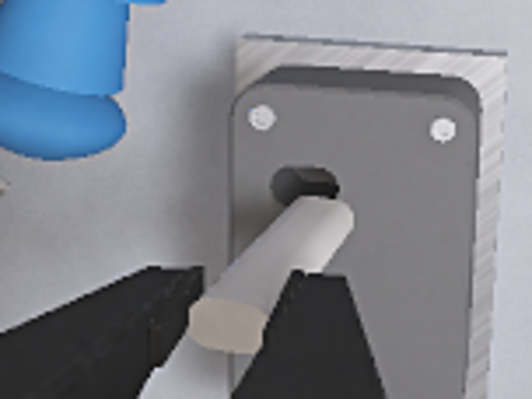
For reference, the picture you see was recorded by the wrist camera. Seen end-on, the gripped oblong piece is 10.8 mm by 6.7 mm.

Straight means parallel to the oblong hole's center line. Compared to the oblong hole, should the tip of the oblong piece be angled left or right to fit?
Left.
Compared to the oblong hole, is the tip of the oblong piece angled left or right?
Right.
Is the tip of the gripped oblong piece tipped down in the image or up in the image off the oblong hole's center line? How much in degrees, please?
0°
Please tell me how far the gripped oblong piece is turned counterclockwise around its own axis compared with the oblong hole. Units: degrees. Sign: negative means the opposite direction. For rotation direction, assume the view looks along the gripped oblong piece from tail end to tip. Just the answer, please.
-6
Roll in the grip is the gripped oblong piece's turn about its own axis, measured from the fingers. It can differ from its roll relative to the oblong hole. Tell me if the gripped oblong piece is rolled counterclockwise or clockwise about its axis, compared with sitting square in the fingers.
Clockwise
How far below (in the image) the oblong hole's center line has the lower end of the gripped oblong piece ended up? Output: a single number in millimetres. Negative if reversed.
5.0
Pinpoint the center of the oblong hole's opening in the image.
[304, 187]
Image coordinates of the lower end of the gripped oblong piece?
[321, 217]
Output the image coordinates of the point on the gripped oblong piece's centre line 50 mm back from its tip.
[234, 319]
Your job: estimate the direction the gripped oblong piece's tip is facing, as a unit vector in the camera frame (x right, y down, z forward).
[0.01, -0.25, 0.97]
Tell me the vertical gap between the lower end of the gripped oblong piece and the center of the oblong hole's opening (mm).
0.4 mm
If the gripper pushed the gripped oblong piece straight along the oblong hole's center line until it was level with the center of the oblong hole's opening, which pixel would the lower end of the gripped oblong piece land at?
[322, 216]
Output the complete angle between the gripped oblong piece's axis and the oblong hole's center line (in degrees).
3°
